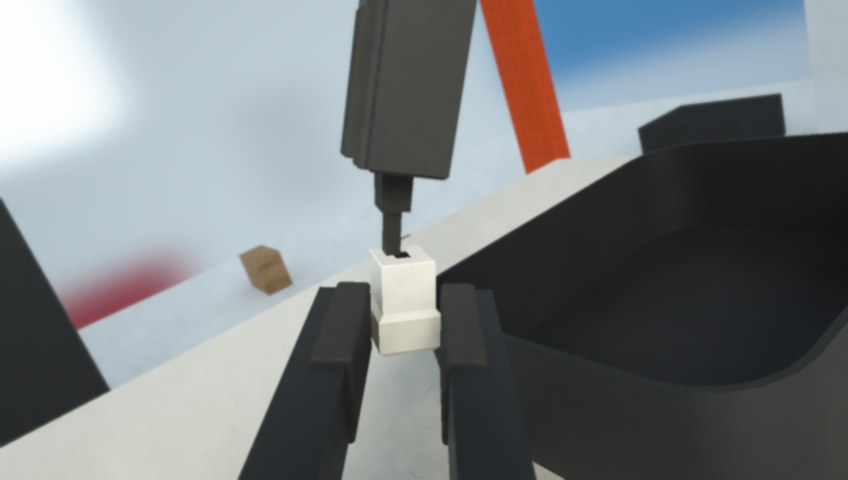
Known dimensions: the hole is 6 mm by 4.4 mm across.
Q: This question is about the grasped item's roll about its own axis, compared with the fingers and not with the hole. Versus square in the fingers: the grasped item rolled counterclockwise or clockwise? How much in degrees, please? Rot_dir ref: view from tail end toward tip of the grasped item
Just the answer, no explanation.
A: Clockwise, 1 degree

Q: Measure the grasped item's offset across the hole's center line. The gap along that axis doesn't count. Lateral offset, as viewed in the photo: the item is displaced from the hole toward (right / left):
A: Left

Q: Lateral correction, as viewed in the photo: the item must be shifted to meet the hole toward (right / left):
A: Right

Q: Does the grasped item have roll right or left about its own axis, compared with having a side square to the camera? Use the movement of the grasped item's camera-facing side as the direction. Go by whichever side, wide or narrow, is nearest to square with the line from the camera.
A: Right

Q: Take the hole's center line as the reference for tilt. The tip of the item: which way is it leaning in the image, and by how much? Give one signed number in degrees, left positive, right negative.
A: 3°

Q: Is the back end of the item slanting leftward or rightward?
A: It slants rightward.

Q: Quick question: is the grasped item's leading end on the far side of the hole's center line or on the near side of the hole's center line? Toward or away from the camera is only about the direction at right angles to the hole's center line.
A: Far side

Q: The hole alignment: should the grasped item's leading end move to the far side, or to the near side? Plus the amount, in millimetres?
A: Near side, 1 mm

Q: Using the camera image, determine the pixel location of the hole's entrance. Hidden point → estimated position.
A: (401, 254)

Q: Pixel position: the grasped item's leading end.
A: (390, 252)

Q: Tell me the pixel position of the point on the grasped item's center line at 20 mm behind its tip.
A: (393, 183)

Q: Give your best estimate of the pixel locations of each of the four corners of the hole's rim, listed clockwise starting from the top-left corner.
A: (391, 252), (405, 251), (411, 257), (396, 258)

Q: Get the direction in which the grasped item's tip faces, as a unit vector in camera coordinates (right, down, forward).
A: [-0.05, 0.96, 0.28]

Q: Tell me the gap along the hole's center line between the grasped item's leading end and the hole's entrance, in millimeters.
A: 0 mm

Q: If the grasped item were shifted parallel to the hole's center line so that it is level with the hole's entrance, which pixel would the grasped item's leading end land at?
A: (390, 253)
